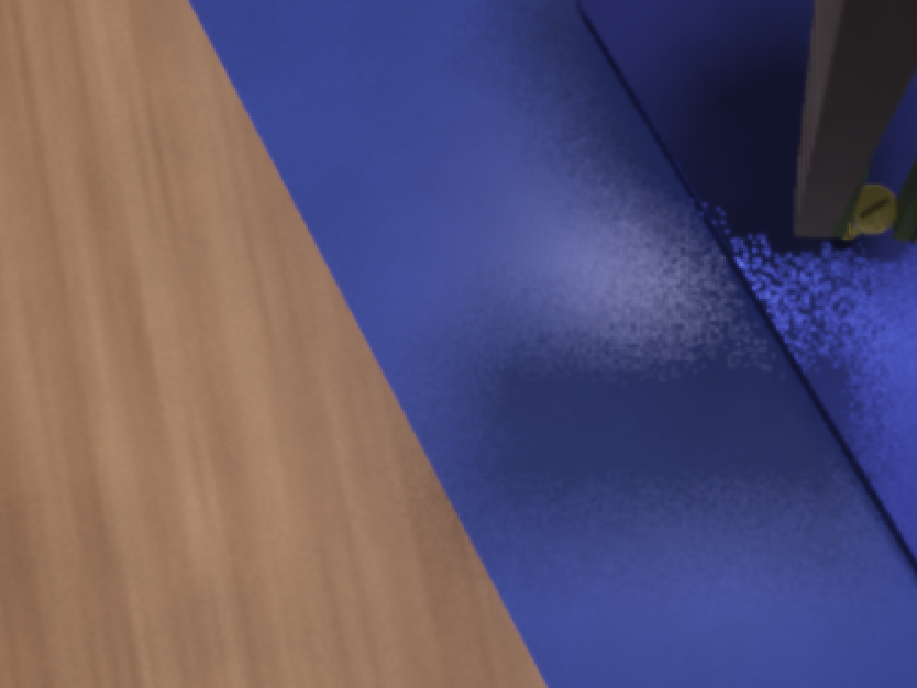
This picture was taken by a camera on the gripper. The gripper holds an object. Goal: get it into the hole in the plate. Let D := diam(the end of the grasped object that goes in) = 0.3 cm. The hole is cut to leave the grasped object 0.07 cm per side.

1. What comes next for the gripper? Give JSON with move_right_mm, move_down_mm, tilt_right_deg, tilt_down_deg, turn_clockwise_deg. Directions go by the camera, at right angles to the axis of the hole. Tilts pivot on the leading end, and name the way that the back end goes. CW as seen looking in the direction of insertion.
{"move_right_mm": 0.0, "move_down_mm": 0.2, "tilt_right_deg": 0, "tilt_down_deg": 0, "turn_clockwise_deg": 0}
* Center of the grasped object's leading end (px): (846, 229)
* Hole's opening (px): (841, 234)
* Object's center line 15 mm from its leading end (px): (864, 215)
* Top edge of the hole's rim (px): (841, 219)
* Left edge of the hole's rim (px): (826, 234)
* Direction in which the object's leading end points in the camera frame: [0.04, 0.18, 0.98]

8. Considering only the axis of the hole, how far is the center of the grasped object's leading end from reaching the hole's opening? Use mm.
Unclear from nearly end-on: about 0 to 15 mm. A look from the side would settle it.
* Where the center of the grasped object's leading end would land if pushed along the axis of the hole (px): (842, 233)
